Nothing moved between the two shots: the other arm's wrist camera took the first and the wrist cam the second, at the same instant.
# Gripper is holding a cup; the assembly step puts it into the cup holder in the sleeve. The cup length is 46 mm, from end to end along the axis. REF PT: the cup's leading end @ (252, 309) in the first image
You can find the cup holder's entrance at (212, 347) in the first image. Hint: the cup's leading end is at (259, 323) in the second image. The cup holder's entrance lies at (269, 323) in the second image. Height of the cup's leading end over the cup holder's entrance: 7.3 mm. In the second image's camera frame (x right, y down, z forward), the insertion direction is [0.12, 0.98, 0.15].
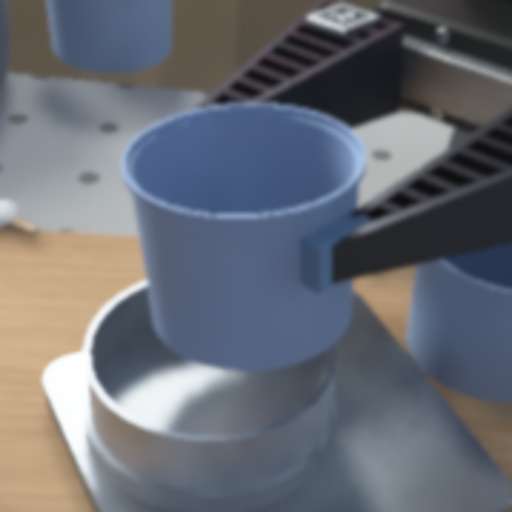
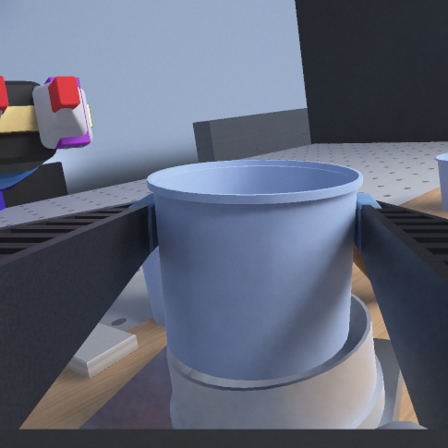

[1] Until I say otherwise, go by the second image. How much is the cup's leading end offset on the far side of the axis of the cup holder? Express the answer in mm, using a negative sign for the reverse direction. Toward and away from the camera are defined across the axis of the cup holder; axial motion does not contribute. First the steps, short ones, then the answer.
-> The second image: leading end at (259, 323), cup holder at (269, 323)
The first image: leading end at (252, 309), cup holder at (212, 347)
Let g be the gap along the axis, d the offset away from the second image's camera, and s the offset to the right in the second image
s ≈ -3.3 mm
In the second image it looks 0.5 mm out along the axis: 0.88 g + 0.47 d + 0.01 s = 0.5
In the first image it looks 10.6 mm out along the axis: 0.73 g - 0.52 d + 0.44 s = 10.6
Solving: g = 7.4 mm, d = -12.8 mm
So: -12.8
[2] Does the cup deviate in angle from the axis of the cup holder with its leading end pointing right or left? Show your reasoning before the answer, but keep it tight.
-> Leading end at (259, 323)
30 mm back along its center line: (257, 227)
If it were straight, that would be at (245, 228)
The difference has a component of 12.2 px right
At about 3.45 px/mm, that's 12.2 / 3.45 = 3.5 mm
Its top leans asin(3.5 / 30) = 7° that way, so its leading end points left
So: Left
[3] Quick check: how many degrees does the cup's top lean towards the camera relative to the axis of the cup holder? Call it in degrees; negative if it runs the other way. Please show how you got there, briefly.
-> Leading end at (259, 323)
30 mm back along its center line: (257, 227)
If it were straight, that would be at (245, 228)
The difference has a component of 0.5 px towards the camera
At about 0.92 px/mm, that's 0.5 / 0.92 = 0.5 mm
Its top leans asin(0.5 / 30) = 1° that way, so its leading end points away from the camera
So: 1
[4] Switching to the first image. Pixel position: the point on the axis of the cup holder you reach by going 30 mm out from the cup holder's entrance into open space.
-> (213, 259)
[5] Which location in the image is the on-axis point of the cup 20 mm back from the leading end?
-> (249, 246)
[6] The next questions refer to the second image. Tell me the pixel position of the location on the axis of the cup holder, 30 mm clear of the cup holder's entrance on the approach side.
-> (257, 238)
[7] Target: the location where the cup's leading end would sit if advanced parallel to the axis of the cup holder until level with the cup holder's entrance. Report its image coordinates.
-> (262, 346)
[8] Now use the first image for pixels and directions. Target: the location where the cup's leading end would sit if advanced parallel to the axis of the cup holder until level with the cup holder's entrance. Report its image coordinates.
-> (251, 329)
